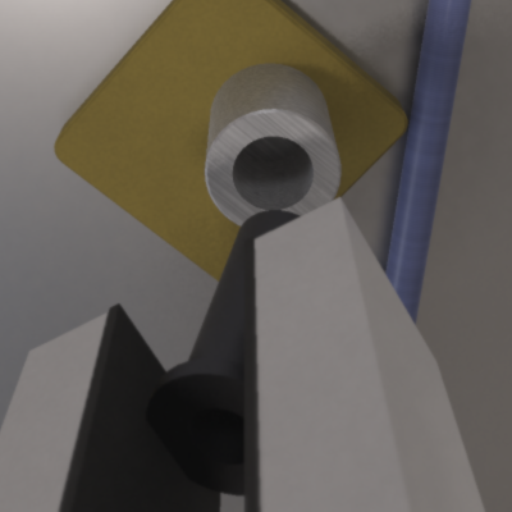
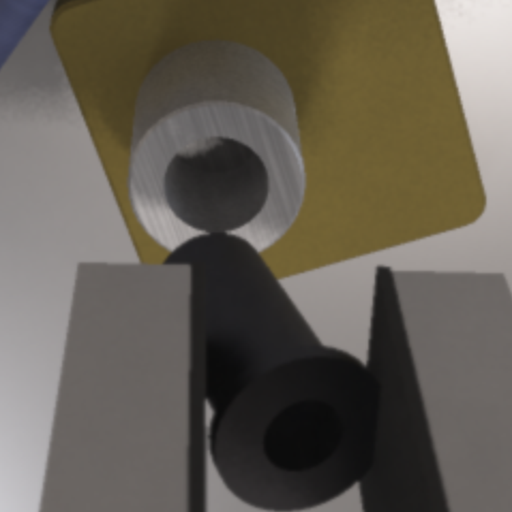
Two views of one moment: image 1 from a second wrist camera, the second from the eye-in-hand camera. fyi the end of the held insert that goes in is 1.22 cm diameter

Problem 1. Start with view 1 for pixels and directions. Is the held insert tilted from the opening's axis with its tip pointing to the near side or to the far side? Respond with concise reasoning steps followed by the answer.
Tip at (282, 249)
20 mm back along its center line: (246, 364)
If it were straight, that would be at (290, 346)
The difference has a component of 19.4 px to the far side
At about 7.91 px/mm, that's 19.4 / 7.91 = 2.5 mm
Its back end leans asin(2.5 / 20) = 7° that way, so its tip points to the near side
Answer: Near side
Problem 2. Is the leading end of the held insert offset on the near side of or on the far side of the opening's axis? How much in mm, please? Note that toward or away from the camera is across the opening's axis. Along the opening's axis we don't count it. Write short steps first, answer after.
View 1: tip at (282, 249), opening at (273, 173)
View 2: tip at (210, 284), opening at (216, 185)
Let g be the gap along the axis, d the offset away from view 1's camera, and s the offset to the right in view 1
s ≈ 0.5 mm
In view 1 it looks 9.6 mm out along the axis: 0.44 g + 0.9 d = 9.6
In view 2 it looks 10.4 mm out along the axis: 0.42 g - 0.8 d - 0.43 s = 10.4
Solving: g = 23.6 mm, d = -0.9 mm
Answer: 0.9 mm to the near side
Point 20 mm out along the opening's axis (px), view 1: (277, 240)
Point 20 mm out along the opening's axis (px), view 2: (218, 262)
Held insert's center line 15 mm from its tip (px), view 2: (253, 354)
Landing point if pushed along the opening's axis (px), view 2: (209, 189)
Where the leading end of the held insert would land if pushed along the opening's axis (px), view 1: (275, 168)
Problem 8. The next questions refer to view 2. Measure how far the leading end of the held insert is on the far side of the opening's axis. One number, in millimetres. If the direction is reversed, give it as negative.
0.5
